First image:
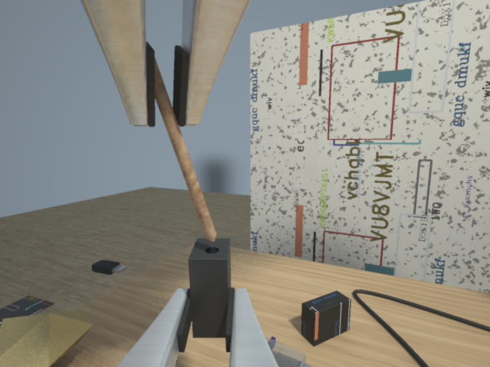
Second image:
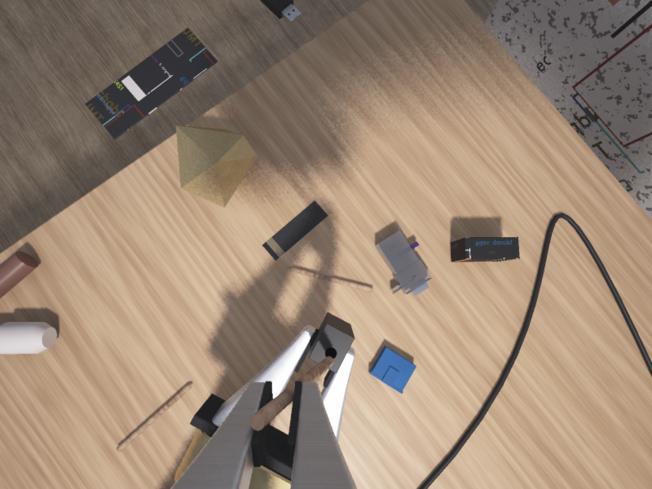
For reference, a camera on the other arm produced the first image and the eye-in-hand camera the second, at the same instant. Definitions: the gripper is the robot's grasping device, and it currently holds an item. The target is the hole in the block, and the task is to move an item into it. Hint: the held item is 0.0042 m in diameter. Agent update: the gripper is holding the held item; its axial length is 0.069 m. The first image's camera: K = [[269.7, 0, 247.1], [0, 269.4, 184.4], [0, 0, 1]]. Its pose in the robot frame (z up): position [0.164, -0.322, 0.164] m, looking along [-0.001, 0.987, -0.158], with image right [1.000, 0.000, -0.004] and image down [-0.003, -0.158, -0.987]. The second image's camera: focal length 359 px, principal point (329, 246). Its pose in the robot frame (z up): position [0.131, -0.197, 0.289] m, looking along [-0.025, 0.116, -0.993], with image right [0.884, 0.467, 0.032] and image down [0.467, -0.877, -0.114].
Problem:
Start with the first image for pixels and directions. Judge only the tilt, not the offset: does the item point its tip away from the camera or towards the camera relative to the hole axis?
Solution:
away
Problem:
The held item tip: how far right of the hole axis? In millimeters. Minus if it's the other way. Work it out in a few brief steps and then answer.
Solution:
Tip at (213, 241), hole at (212, 250)
Gap along the axis ≈ 4.6 mm
Pushed straight in, it lands at (213, 252)
Its miss has a component of 1.3 px right
Scale that way ≈ 2.57 px/mm
Offset = 1.3 / 2.57 = 0.5 mm
=> 0.5
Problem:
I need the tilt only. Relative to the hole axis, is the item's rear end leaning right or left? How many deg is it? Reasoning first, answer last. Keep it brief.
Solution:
Tip at (213, 241)
50 mm back along its center line: (167, 112)
If it were straight, that would be at (208, 106)
The difference has a component of 41.1 px left
At about 3.06 px/mm, that's 41.1 / 3.06 = 13.4 mm
Its rear end leans asin(13.4 / 50) = 16° that way, so its tip points right
=> left, 16°
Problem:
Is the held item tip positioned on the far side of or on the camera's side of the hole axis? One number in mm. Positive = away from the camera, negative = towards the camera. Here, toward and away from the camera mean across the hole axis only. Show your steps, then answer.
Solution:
The first image: tip at (213, 241), hole at (212, 250)
The second image: tip at (330, 359), hole at (330, 353)
Let g be the gap along the axis, d the offset away from the first image's camera, and s the offset to the right in the first image
s ≈ 0.5 mm
In the first image it looks 3.4 mm out along the axis: 0.89 g + 0.46 d = 3.4
In the second image it looks 2.7 mm out along the axis: 0.25 g - 0.91 d + 0.32 s = 2.7
Solving: g = 4.6 mm, d = -1.5 mm
=> -1.5
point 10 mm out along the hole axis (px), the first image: (211, 226)
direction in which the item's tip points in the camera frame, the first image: [0.26, 0.91, 0.33]
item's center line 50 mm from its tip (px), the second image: (286, 397)
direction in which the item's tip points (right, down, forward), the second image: [0.28, 0.07, 0.96]
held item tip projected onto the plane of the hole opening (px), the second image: (330, 356)
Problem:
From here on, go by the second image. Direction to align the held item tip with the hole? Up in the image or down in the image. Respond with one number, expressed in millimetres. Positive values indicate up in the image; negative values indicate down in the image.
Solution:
1.6
